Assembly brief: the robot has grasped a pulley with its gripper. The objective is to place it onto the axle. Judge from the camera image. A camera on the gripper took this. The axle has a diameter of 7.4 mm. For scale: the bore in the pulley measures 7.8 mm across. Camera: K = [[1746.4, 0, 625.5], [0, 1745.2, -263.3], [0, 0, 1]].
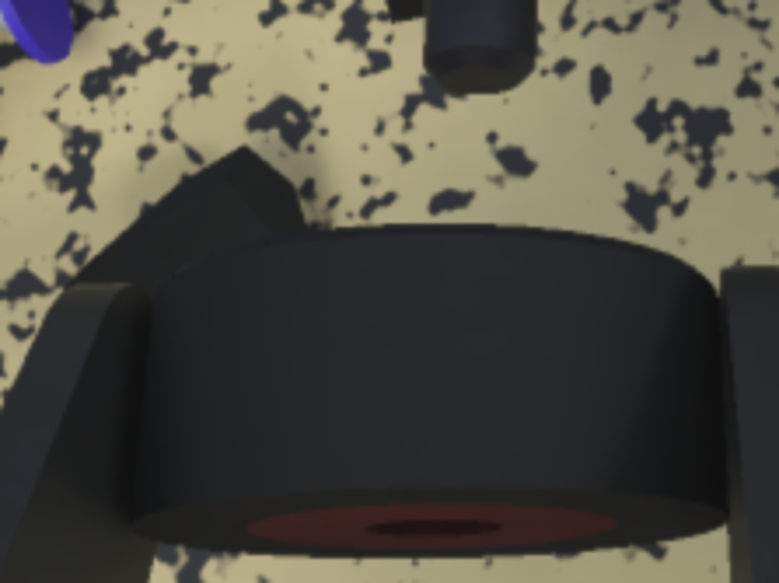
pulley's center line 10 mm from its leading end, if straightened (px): [435, 471]
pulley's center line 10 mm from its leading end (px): [435, 471]
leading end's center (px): [441, 293]
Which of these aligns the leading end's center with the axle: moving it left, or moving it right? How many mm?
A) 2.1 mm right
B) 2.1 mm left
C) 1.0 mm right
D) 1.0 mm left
A
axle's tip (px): [479, 81]
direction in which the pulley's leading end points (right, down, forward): [-0.02, -0.86, 0.51]
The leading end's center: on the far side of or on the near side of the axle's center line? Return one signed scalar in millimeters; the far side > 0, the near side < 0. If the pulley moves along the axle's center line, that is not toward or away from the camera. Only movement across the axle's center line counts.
0.4
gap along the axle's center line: 13.2 mm
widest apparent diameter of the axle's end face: 81 px
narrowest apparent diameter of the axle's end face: 27 px
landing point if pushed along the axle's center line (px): [447, 83]
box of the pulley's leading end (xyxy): [155, 219, 718, 350]
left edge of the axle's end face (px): [438, 81]
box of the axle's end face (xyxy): [438, 67, 520, 95]
